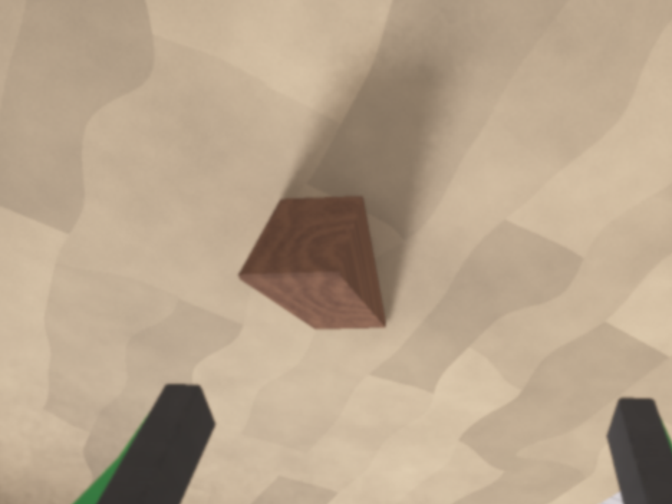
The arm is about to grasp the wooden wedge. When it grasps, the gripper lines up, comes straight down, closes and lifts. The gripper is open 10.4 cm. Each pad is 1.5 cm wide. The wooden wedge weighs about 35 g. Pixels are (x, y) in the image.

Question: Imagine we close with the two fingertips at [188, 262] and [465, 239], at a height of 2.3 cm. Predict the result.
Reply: It's held firmly, and lifts cleanly.
